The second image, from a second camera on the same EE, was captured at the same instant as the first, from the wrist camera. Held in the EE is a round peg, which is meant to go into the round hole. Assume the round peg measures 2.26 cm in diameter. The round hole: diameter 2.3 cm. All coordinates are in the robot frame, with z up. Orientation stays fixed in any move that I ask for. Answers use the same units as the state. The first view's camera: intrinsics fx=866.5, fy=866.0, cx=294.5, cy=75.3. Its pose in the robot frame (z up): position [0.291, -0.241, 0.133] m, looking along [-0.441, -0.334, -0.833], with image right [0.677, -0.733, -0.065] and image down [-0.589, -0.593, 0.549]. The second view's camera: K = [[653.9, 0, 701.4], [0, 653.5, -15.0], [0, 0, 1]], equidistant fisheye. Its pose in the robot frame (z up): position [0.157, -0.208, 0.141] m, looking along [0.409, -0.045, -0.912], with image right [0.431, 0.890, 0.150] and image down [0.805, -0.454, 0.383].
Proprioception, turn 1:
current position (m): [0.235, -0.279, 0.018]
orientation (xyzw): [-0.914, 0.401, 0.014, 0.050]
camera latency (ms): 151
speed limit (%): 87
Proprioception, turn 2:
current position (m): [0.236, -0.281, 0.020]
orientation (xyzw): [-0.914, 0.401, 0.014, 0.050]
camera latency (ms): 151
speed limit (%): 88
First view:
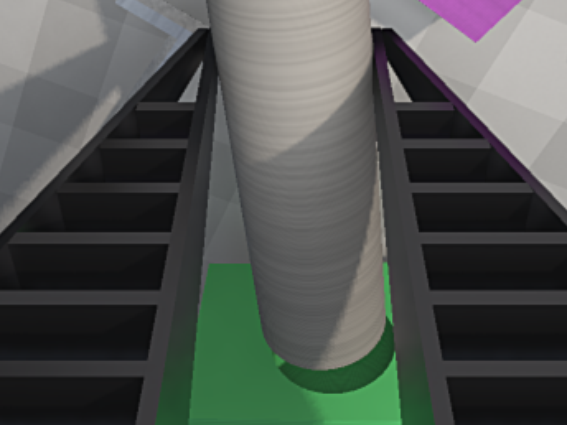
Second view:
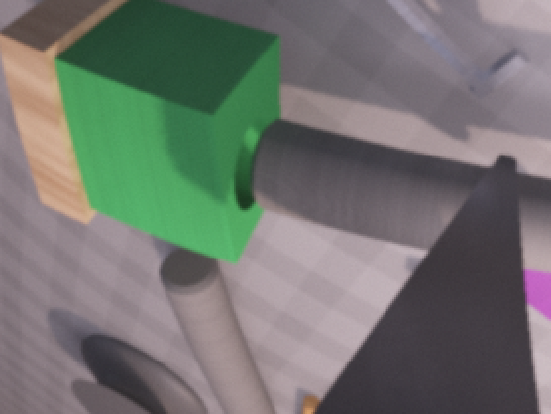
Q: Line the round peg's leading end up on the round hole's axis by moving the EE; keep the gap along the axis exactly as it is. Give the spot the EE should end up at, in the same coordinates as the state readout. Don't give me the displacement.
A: [0.237, -0.282, 0.021]
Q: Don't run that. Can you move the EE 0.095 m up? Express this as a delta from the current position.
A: [0.000, 0.000, 0.095]
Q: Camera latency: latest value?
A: 151 ms
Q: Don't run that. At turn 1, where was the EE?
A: [0.235, -0.279, 0.018]
